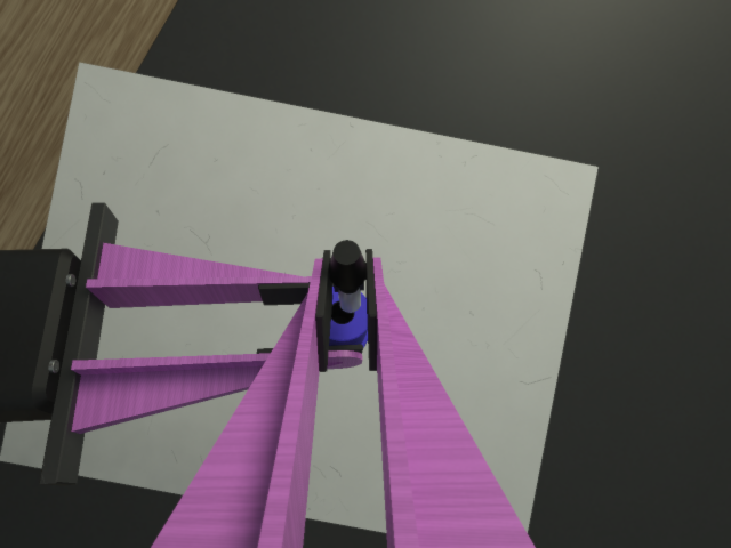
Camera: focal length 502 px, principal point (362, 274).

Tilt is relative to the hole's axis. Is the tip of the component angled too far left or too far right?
Too far right
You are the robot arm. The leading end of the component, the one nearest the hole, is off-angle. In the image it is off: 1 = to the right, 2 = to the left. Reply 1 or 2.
1
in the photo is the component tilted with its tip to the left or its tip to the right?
right
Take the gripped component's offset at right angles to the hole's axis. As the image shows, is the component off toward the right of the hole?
Yes
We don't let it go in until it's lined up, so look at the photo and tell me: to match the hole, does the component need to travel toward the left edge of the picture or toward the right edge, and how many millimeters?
Toward the left edge, 2.4 mm
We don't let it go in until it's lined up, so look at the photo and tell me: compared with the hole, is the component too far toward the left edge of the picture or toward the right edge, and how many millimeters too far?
Toward the right edge, 2.4 mm
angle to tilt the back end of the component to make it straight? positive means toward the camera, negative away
-3°
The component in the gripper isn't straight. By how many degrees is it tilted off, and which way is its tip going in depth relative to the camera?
3°, tip away from the camera
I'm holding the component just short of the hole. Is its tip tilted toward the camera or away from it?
Away from the camera.
